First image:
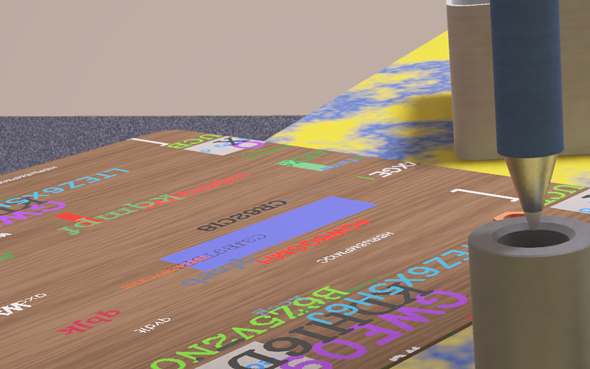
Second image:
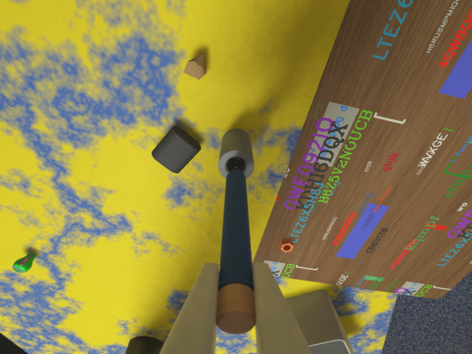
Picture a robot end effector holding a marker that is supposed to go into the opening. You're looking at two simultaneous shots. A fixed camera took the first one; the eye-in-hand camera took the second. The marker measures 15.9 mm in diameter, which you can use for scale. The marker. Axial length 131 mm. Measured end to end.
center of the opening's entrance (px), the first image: (533, 234)
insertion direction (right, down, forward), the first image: [0.09, 0.96, 0.26]
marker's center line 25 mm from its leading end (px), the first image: (529, 129)
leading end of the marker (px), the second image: (236, 167)
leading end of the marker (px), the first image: (533, 229)
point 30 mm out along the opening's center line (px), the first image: (528, 114)
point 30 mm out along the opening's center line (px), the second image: (236, 184)
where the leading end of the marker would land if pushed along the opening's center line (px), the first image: (533, 234)
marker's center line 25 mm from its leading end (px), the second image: (236, 182)
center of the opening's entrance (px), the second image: (236, 166)
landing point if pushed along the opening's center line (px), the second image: (236, 166)
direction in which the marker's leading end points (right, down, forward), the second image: [0.00, -0.50, 0.86]
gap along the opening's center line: 1.3 mm
